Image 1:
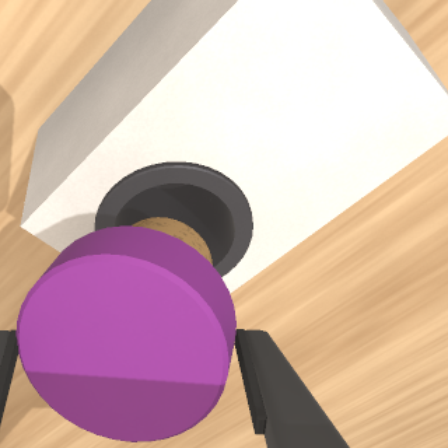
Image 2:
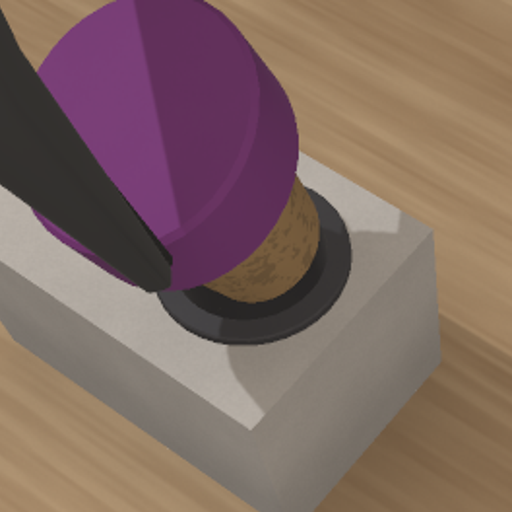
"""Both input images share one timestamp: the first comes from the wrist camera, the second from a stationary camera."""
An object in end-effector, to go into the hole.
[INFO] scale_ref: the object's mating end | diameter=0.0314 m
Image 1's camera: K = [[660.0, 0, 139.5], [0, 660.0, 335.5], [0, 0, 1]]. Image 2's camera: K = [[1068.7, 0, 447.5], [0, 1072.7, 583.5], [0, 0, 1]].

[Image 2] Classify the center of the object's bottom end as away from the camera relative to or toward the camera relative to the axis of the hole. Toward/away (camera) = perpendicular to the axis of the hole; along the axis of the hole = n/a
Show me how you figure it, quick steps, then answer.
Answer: Image 2: leading end at (259, 238), hole at (250, 254)
Image 1: leading end at (162, 265), hole at (173, 235)
Let g be the gap along the axis, d the offset away from image 2's camera, and s the offset to the right in image 2
s ≈ 2.6 mm
In image 2 it looks 2.5 mm out along the axis: 0.65 g + 0.76 d - 0.01 s = 2.5
In image 1 it looks -3.4 mm across the axis (right is positive): 0.99 d + 0.11 s = -3.4
Solving: g = 8.2 mm, d = -3.7 mm
Answer: toward
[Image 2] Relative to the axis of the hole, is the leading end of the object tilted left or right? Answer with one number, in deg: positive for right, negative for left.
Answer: 18
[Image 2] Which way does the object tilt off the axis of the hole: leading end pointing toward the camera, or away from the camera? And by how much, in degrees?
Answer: away, 10 degrees
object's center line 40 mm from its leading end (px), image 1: (124, 344)
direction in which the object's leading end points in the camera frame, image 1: [0.22, -0.50, 0.84]
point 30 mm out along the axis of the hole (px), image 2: (217, 146)
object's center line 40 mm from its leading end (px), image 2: (149, 137)
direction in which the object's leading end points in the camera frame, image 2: [0.28, 0.10, 0.96]
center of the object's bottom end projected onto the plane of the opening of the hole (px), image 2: (266, 265)
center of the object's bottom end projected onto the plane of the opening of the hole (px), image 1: (161, 245)
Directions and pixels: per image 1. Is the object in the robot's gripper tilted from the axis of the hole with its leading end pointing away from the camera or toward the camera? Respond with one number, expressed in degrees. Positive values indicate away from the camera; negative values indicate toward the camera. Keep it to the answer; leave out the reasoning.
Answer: 17
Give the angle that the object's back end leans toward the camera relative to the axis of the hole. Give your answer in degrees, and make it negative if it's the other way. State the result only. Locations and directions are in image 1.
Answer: 17
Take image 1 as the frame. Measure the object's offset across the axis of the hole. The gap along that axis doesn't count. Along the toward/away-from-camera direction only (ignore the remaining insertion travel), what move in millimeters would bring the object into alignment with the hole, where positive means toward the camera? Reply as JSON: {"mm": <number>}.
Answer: {"mm": 3.0}
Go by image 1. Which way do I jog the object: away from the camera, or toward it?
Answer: toward
